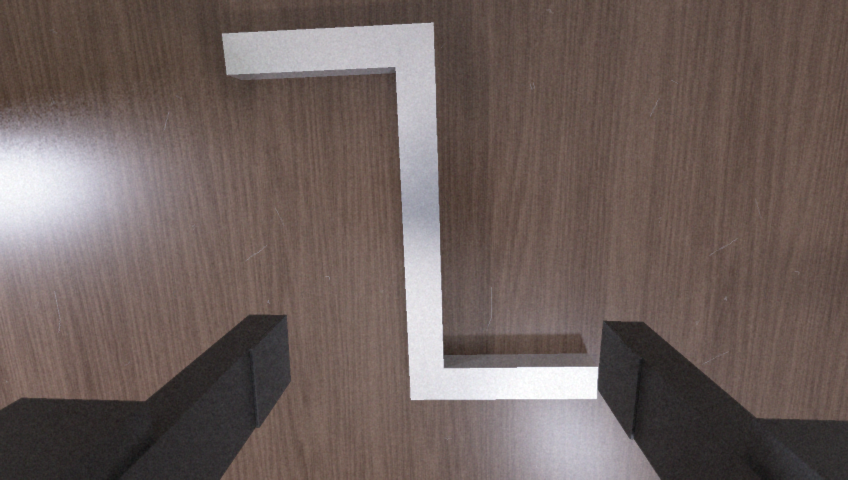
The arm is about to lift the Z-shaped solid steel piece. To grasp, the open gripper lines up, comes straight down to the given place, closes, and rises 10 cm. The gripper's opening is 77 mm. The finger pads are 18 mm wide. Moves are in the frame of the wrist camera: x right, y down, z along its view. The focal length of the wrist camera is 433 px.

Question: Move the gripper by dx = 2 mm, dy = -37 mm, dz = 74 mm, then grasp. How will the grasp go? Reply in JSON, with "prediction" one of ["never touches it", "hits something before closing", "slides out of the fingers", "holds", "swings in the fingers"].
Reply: {"prediction": "holds"}

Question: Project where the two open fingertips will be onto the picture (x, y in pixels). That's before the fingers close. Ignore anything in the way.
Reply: (349, 215) and (533, 217)

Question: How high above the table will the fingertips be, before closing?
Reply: 7 mm

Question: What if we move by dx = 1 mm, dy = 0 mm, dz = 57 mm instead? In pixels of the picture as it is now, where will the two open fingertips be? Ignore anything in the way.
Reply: (338, 309) and (541, 313)

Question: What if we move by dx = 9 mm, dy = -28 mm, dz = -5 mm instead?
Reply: (320, 238) and (646, 242)
